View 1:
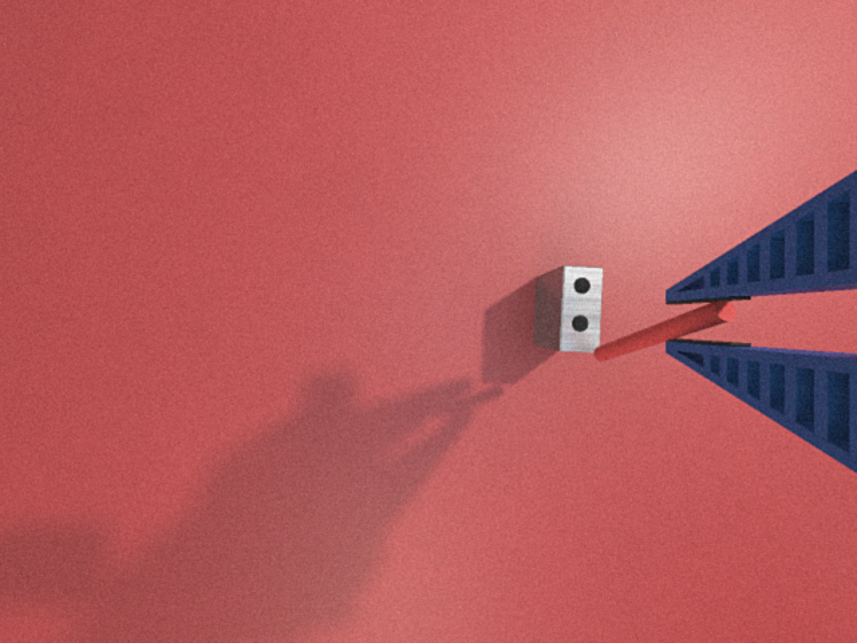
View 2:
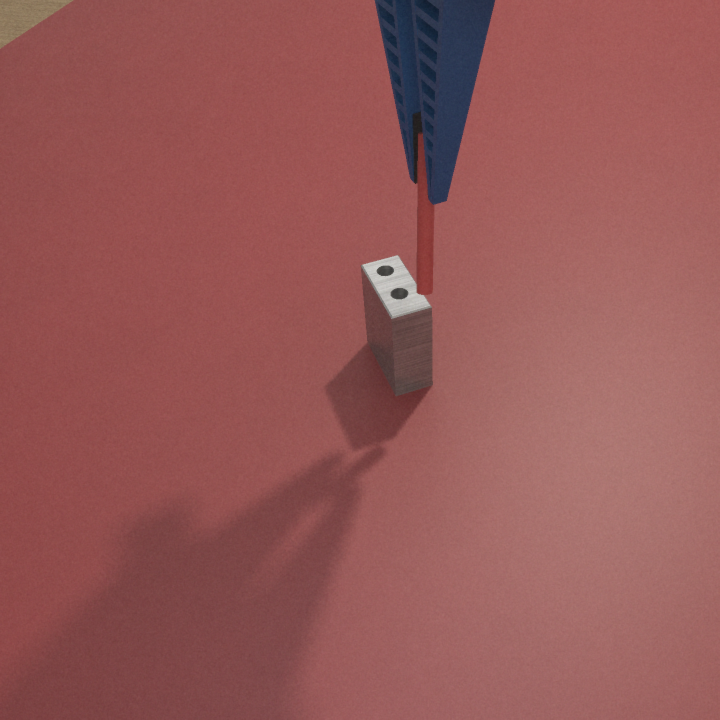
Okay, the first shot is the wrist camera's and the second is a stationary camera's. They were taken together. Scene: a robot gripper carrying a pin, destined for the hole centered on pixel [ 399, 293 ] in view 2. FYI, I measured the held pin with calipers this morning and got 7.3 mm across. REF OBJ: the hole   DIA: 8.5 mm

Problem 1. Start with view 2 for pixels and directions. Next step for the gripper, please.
Swing the pin's rear end 2° left and 18° toward the camera, pivoting on its tip. Move the pin 11.5 mm left and 10.7 mm away from the camera. Then push it straight in.
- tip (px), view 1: (600,354)
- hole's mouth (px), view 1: (580,323)
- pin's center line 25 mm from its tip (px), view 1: (634,342)
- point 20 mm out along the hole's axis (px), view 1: (596,323)
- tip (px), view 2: (424,292)
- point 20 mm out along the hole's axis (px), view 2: (397,259)
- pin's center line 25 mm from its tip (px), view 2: (425,238)
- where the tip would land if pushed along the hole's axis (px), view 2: (424,307)
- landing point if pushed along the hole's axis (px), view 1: (592,352)

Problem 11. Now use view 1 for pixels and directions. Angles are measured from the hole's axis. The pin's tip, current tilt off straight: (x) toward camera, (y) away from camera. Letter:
x

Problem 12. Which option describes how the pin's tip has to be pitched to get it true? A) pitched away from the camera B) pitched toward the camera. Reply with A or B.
A
